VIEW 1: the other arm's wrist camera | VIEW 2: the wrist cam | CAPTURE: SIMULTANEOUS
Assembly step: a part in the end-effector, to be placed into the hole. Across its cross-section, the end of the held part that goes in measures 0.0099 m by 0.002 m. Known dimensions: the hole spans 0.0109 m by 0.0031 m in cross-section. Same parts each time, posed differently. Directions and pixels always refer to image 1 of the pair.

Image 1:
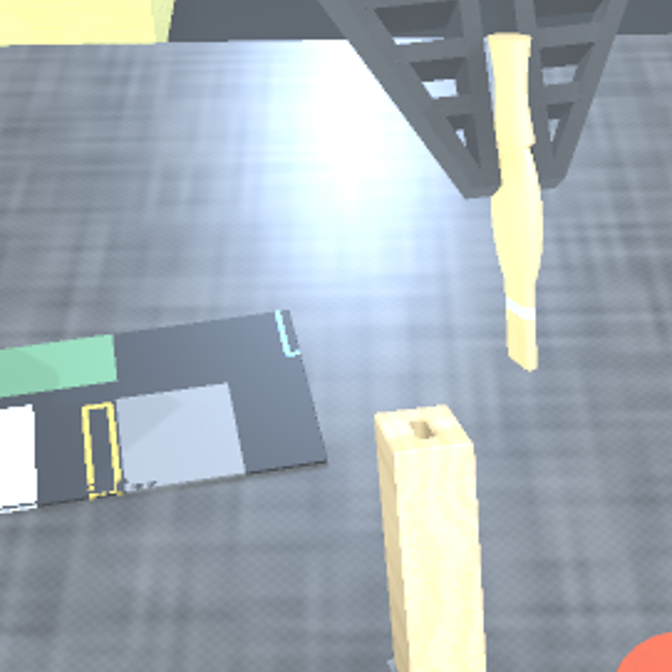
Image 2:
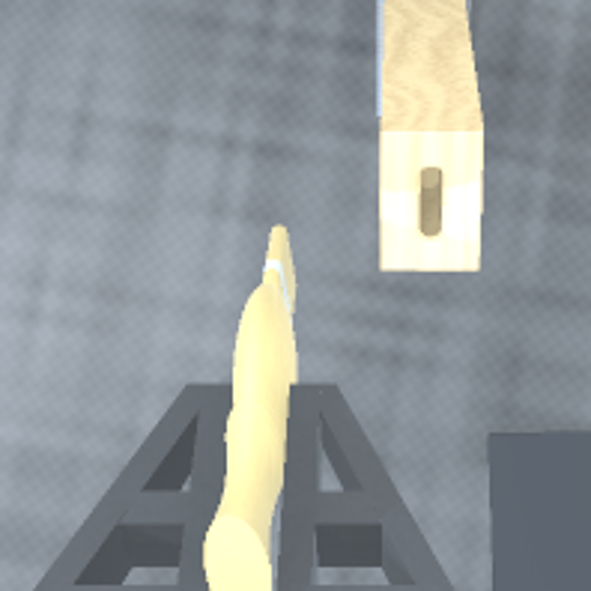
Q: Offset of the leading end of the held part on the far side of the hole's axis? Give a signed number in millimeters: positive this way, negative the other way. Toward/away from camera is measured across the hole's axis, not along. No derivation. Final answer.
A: 7
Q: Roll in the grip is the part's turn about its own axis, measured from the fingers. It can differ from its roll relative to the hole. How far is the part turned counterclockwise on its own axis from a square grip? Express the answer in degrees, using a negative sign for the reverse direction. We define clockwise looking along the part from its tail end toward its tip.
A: 8
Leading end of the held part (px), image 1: [522, 361]
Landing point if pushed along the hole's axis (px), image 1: [524, 408]
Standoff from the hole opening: 9 mm

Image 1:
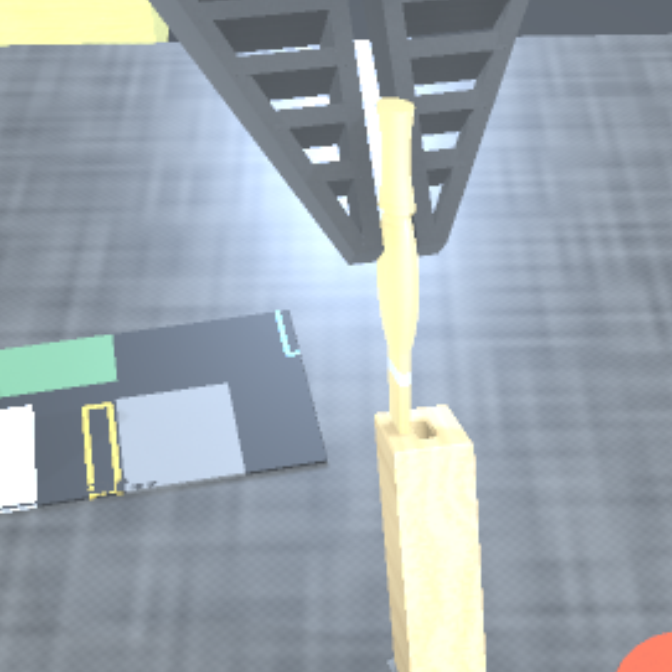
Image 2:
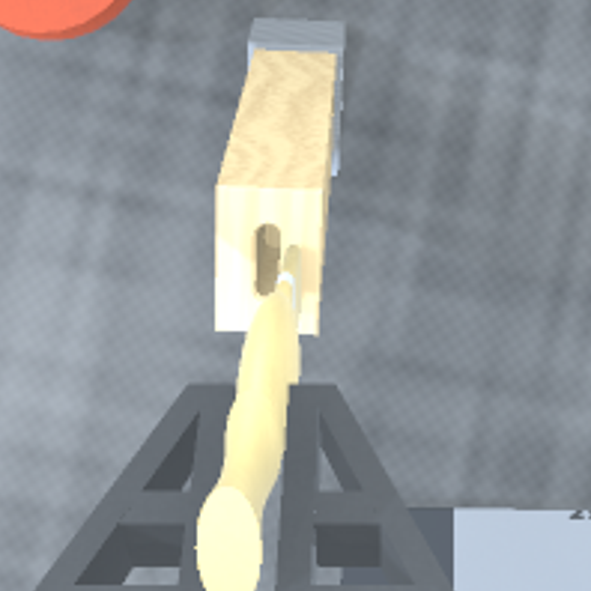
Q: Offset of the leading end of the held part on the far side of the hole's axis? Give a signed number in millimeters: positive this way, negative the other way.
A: 1
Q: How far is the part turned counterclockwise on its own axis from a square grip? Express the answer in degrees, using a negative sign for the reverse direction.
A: 0
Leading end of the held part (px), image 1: [399, 423]
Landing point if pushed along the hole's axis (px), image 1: [400, 426]
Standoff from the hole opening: 1 mm

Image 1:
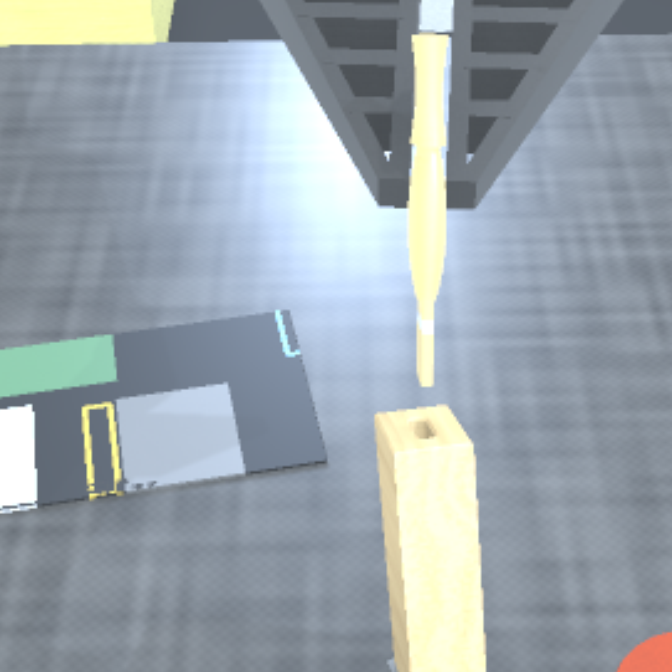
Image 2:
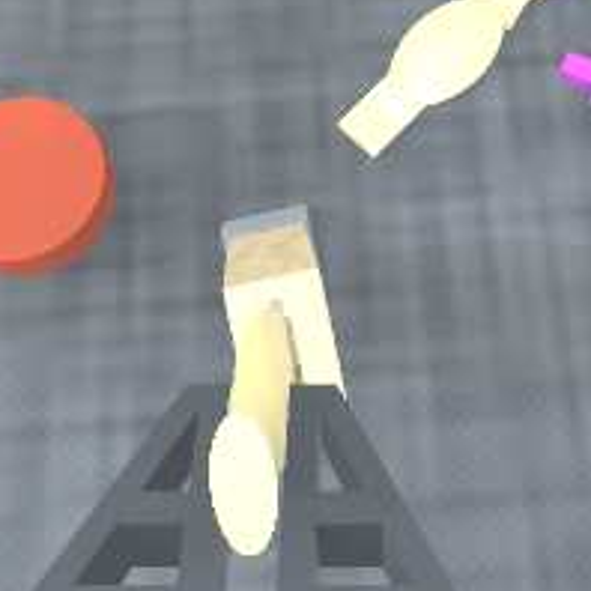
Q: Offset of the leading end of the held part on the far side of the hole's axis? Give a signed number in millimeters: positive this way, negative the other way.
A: -5
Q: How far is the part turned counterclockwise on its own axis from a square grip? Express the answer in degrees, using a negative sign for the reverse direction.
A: 7
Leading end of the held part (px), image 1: [424, 378]
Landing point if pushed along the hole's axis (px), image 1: [428, 437]
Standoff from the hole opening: 11 mm
